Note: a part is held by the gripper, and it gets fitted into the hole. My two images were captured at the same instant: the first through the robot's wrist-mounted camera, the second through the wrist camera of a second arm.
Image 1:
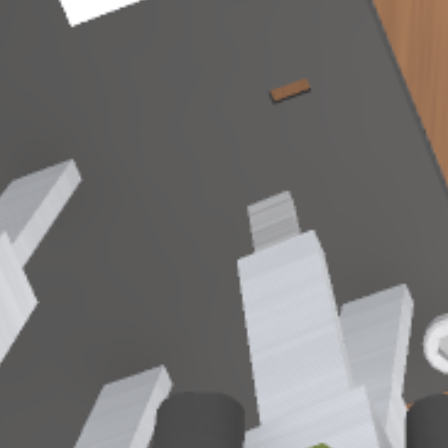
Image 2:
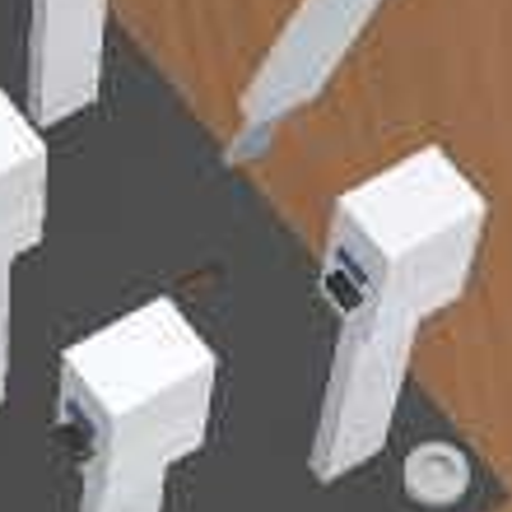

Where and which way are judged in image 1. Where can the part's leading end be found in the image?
(270, 203)
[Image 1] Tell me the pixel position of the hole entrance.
(289, 91)
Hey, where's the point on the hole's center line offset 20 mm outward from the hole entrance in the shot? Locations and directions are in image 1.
(266, 149)
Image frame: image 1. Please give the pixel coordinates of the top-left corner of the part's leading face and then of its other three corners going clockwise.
(247, 206), (288, 189), (293, 200), (252, 217)
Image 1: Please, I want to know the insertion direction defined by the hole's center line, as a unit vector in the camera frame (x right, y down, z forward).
[0.12, -0.24, 0.96]
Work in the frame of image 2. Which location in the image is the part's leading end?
(241, 156)
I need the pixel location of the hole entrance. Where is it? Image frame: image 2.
(199, 276)
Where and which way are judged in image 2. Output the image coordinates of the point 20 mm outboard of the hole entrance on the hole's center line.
(216, 163)
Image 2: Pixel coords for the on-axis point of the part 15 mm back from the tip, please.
(294, 73)
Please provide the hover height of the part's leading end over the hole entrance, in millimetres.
25.6
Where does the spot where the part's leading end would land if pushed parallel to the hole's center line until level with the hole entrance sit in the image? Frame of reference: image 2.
(217, 302)
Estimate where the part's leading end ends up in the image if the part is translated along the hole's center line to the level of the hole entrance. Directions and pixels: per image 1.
(299, 122)
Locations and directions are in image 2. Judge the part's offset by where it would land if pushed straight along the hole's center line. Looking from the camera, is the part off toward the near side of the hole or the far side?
Near side
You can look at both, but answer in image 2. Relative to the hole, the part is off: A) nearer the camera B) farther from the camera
A
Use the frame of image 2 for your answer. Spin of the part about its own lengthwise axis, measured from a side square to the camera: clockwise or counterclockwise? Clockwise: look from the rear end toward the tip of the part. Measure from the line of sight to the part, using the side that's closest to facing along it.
clockwise
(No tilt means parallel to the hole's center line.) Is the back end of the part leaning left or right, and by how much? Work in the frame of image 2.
Right, 13°
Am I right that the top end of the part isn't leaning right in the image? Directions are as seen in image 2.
No
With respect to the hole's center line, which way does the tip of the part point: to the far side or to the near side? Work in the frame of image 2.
far side
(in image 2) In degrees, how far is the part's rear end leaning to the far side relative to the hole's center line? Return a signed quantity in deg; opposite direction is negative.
-3
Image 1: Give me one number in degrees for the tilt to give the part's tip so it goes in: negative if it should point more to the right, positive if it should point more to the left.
-13°
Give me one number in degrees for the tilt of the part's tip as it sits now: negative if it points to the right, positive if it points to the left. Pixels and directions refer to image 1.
+13°
